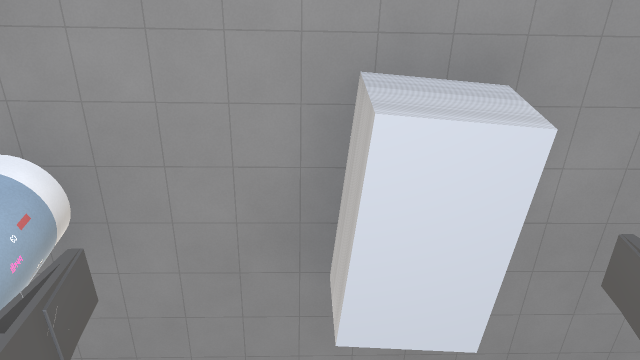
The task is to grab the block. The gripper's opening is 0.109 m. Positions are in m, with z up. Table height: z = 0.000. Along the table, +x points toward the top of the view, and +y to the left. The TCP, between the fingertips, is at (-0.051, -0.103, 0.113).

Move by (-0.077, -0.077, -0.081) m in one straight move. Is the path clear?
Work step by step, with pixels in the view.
Path of the gripper's tip: (354, 267) to (509, 284)
Height above the table: 0.113 m to 0.033 m
After 0.116 m, a finger hits the block at (360, 274).
Answer: No
